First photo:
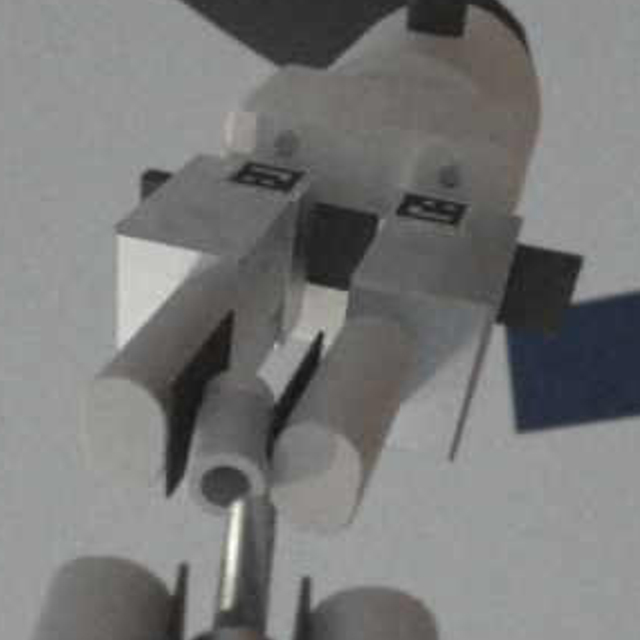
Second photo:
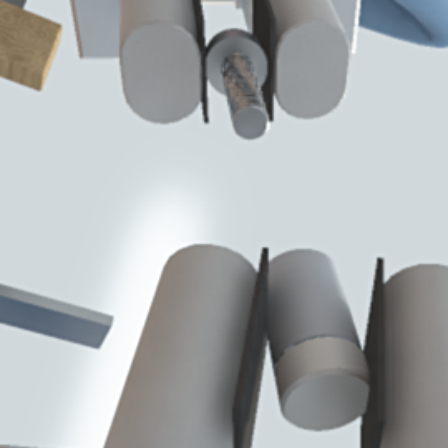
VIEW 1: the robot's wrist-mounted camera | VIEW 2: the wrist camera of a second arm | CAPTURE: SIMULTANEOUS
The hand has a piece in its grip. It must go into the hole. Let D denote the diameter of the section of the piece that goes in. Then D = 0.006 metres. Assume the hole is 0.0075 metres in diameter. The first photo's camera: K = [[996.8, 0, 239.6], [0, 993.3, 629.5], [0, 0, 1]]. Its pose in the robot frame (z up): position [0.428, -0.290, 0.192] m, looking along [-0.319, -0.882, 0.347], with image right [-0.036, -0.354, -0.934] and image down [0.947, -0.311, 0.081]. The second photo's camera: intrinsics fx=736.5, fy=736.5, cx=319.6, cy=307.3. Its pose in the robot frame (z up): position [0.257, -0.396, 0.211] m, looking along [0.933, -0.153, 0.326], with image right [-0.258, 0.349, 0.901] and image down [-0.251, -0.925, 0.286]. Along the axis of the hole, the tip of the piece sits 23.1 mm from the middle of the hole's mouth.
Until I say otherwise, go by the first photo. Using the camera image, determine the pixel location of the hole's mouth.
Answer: [225, 486]
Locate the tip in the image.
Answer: [253, 512]
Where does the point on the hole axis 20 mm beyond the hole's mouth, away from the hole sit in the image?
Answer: [212, 574]
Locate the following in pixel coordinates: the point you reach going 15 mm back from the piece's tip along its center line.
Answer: [242, 602]
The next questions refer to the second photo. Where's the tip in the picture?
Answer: [251, 123]
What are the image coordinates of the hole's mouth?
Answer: [297, 278]
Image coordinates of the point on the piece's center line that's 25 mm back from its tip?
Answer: [236, 66]
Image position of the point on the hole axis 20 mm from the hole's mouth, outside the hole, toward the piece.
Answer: [278, 201]
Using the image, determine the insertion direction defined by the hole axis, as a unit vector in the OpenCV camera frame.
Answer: [0.18, 0.68, -0.71]
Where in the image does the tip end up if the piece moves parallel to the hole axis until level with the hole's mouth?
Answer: [270, 209]
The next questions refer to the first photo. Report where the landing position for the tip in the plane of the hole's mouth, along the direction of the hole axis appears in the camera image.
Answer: [264, 412]
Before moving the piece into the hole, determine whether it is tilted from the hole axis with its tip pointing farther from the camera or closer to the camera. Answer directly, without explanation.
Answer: Closer
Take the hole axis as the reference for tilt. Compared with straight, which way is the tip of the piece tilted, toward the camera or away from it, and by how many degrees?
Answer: Toward the camera, 5°
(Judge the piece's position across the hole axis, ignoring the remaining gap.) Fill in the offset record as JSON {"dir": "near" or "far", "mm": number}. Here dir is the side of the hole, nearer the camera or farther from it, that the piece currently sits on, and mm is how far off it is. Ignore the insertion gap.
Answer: {"dir": "near", "mm": 13.1}
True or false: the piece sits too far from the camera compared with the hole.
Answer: False
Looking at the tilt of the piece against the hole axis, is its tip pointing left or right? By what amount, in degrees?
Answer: 0°
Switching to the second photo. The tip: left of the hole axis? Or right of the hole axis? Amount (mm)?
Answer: Left, 1.4 mm
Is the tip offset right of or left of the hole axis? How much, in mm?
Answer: Left, 1.4 mm
